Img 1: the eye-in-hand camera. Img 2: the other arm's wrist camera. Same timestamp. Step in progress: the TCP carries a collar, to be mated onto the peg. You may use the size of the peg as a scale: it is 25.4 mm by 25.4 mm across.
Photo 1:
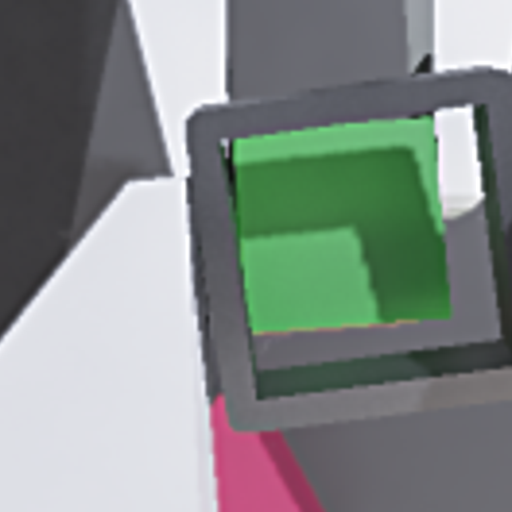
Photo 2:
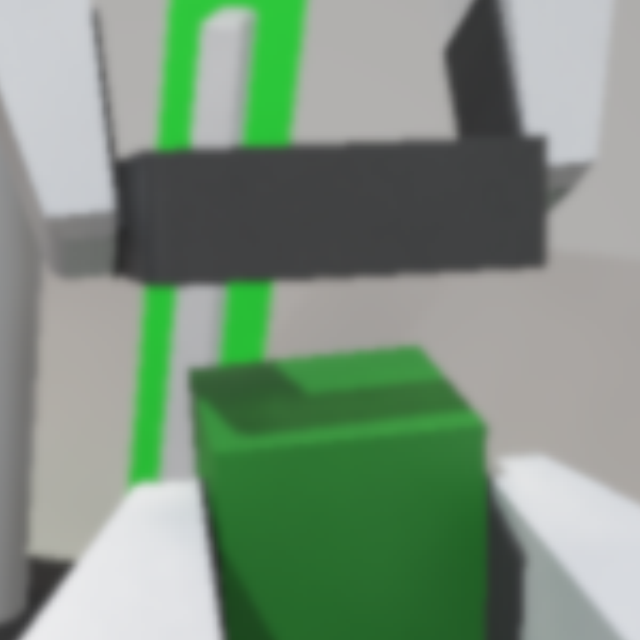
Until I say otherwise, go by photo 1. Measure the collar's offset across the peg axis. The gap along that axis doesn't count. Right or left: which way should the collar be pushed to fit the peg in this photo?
It should be pushed to the left.
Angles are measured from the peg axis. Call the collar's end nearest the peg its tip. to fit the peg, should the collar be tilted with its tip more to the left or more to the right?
left
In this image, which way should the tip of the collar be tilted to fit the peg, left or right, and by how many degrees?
Left, 2 degrees
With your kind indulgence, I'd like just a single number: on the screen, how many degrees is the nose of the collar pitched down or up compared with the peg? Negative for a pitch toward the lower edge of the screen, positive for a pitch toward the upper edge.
+12°
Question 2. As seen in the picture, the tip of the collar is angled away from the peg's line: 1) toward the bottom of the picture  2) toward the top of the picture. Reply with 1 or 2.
2
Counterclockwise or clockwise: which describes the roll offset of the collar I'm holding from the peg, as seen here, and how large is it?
Counterclockwise, 4°.
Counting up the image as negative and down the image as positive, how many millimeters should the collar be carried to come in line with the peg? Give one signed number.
-2 mm
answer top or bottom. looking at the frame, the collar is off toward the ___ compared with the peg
bottom
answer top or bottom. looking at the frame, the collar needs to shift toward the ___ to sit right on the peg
top
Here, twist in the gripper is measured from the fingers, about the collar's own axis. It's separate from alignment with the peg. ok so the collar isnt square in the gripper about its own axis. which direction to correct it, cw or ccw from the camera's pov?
cw
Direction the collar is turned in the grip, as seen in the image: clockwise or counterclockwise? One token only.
counterclockwise
